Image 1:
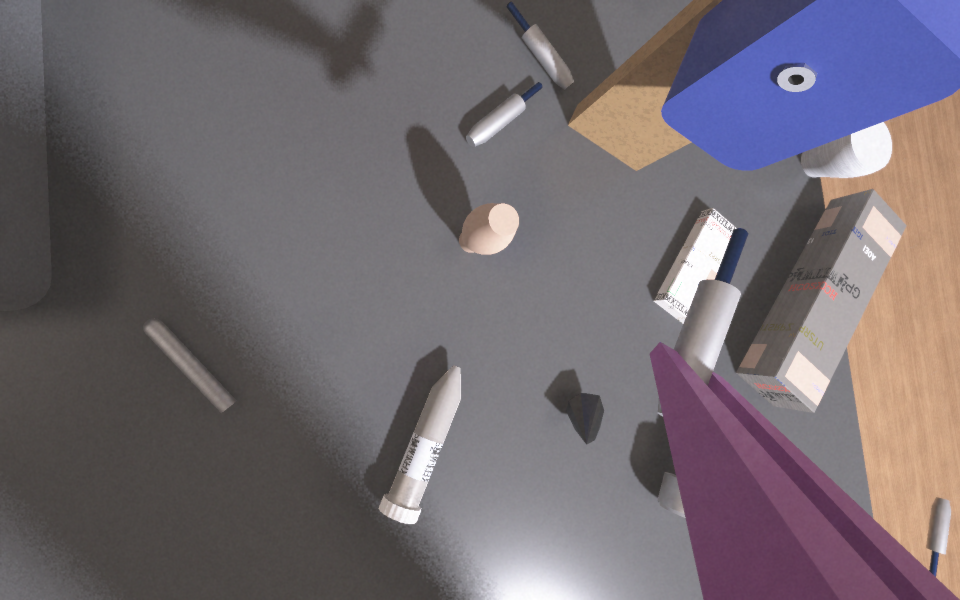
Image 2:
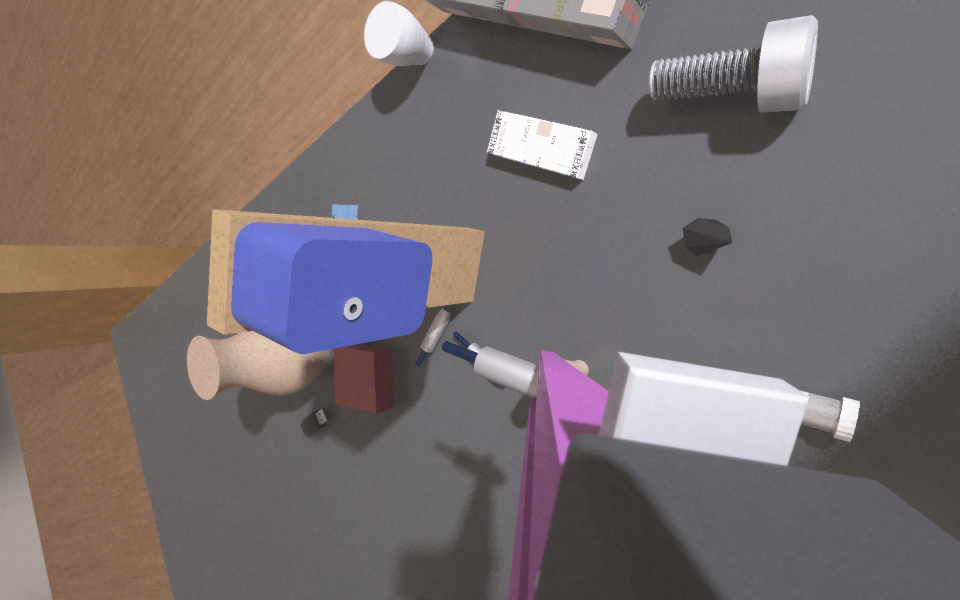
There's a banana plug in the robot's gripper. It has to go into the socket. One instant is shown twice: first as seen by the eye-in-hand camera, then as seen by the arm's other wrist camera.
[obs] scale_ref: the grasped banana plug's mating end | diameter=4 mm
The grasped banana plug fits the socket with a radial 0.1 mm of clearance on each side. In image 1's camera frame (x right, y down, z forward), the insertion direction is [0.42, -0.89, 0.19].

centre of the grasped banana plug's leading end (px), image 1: (741, 230)
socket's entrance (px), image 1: (796, 79)
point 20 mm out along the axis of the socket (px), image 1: (775, 135)
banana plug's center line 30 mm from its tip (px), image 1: (704, 329)
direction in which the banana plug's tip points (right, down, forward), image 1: [0.42, -0.89, 0.19]
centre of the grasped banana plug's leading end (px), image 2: (444, 345)
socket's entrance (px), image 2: (353, 308)
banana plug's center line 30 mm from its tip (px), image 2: (511, 372)
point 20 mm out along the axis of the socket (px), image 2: (385, 321)
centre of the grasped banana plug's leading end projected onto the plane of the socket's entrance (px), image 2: (351, 308)
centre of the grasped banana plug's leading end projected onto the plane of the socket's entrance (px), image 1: (798, 78)
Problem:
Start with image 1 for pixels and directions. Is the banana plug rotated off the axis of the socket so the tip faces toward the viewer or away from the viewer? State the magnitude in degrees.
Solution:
0°
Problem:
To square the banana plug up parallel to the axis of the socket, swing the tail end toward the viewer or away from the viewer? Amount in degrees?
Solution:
0°
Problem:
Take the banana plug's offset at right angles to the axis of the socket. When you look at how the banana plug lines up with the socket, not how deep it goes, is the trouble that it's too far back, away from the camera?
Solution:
No
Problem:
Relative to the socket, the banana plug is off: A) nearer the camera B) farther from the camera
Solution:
A
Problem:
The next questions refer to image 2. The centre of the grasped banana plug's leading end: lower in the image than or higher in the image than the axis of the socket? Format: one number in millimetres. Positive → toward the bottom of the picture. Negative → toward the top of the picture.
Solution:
+0.3
